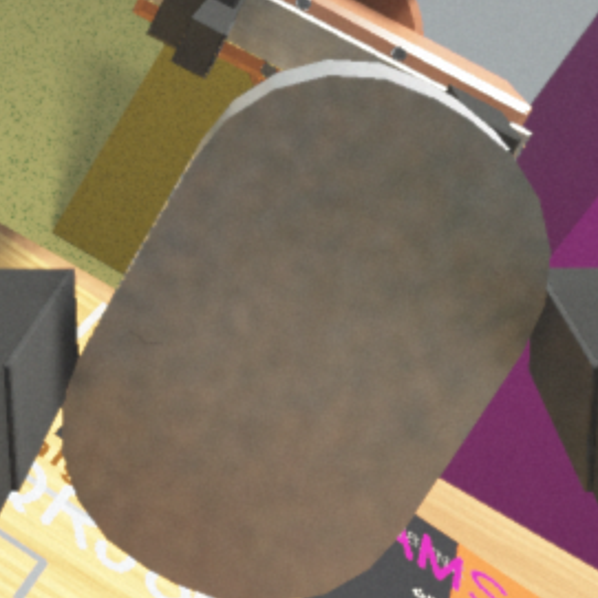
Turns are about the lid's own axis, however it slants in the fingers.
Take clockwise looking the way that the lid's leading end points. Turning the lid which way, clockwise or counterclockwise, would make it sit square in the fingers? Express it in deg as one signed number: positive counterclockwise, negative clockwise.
+31
